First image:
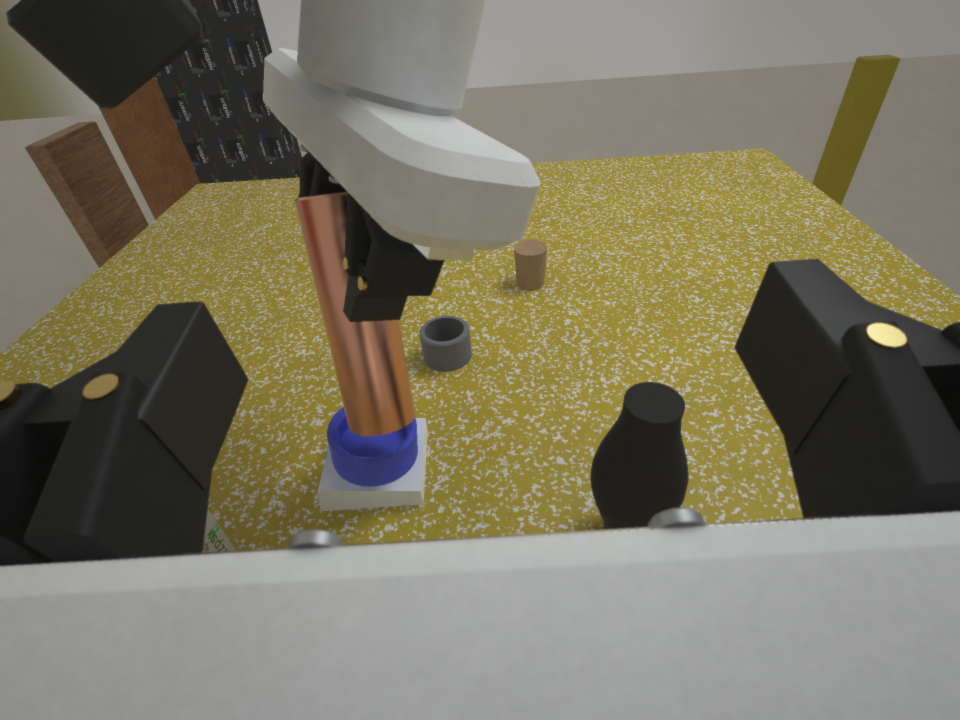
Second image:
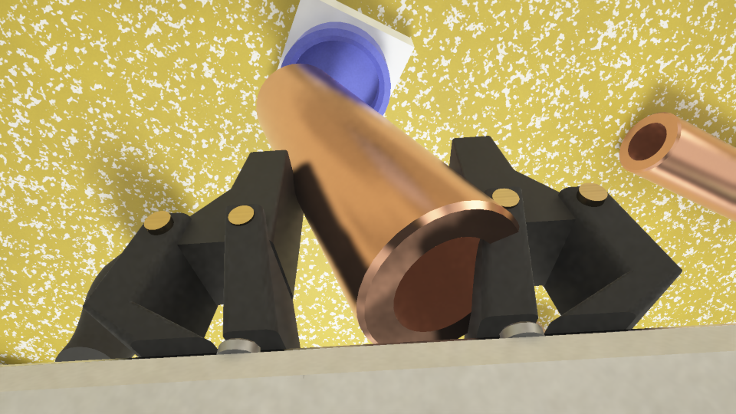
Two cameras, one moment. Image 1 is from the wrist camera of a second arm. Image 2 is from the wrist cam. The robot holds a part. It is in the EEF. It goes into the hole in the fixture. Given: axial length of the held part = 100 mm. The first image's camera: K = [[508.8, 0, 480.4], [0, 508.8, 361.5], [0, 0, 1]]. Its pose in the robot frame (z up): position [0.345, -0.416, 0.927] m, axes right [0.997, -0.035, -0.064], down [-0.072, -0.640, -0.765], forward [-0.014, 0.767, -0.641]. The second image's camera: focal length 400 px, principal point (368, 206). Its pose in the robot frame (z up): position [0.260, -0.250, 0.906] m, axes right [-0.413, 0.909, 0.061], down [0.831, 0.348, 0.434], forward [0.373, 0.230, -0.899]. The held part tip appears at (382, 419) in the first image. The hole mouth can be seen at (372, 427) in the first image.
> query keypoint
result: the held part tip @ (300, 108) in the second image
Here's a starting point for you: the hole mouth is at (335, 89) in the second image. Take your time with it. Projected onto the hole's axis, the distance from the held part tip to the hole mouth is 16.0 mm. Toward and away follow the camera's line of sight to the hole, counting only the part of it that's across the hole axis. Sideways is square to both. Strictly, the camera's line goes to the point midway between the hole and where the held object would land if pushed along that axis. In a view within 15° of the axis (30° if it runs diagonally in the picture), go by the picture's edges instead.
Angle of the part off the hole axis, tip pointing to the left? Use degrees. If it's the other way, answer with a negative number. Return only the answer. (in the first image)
-5
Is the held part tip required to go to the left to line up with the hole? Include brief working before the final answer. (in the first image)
Tip at (382, 419), hole at (372, 427)
Gap along the axis ≈ 16.0 mm
Pushed straight in, it lands at (384, 442)
Its miss has a component of 10.6 px to the right
Scale that way ≈ 2.1 px/mm
Offset = 10.6 / 2.1 = 5.0 mm
Answer: yes
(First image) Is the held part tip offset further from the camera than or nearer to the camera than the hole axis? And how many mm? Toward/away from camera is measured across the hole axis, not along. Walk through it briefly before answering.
The first image: tip at (382, 419), hole at (372, 427)
The second image: tip at (300, 108), hole at (335, 89)
Let g be the gap along the axis, d the offset away from the first image's camera, and s the offset to the right in the first image
s ≈ 5.1 mm
In the first image it looks 3.1 mm out along the axis: 0.69 g + 0.73 d - 0.01 s = 3.1
In the second image it looks -10.7 mm across the axis (right is positive): 1.0 d + 0.02 s = -10.7
Solving: g = 16.0 mm, d = -10.8 mm
Answer: nearer, 10.8 mm
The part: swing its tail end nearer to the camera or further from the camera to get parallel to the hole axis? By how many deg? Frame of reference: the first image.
nearer, 21°
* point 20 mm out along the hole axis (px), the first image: (368, 398)
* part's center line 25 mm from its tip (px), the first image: (371, 369)
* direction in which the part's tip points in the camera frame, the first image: [0.12, 0.93, 0.35]
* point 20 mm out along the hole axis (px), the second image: (331, 104)
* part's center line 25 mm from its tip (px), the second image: (319, 131)
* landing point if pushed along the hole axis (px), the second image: (305, 95)
